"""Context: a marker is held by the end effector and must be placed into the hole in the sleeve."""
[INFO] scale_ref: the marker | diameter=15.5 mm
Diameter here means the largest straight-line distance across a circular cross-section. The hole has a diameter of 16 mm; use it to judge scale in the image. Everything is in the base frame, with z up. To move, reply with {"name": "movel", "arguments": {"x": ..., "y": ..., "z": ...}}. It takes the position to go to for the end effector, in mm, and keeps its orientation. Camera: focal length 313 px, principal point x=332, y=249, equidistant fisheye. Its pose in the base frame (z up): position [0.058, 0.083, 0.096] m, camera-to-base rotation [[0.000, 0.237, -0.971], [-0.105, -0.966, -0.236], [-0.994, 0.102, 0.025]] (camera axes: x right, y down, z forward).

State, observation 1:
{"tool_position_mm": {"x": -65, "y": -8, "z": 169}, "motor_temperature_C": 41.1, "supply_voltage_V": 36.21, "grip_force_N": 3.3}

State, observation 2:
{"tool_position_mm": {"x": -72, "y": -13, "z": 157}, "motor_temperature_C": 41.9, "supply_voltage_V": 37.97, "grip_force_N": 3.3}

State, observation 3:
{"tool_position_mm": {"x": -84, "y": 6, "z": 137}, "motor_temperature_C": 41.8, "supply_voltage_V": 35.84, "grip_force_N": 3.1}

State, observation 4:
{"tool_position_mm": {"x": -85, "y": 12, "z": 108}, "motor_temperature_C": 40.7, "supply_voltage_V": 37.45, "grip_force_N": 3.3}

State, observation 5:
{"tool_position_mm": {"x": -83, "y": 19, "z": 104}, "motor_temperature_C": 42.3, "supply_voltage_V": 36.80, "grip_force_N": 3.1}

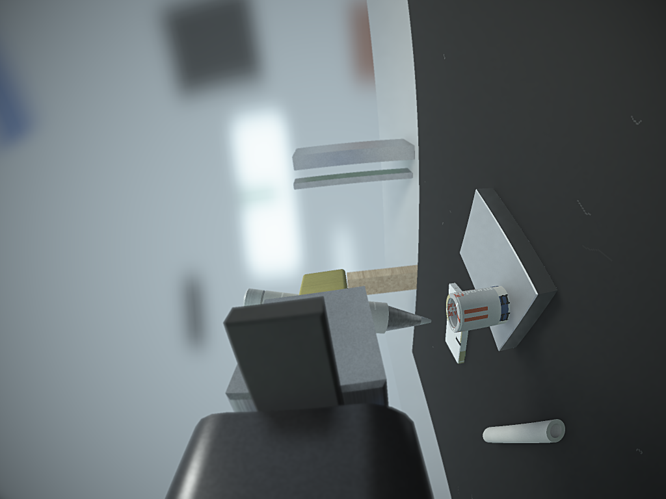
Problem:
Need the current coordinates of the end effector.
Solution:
{"x": -83, "y": 19, "z": 104}
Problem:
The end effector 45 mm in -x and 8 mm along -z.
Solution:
{"name": "movel", "arguments": {"x": -128, "y": 19, "z": 96}}
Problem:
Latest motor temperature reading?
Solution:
42.3 C
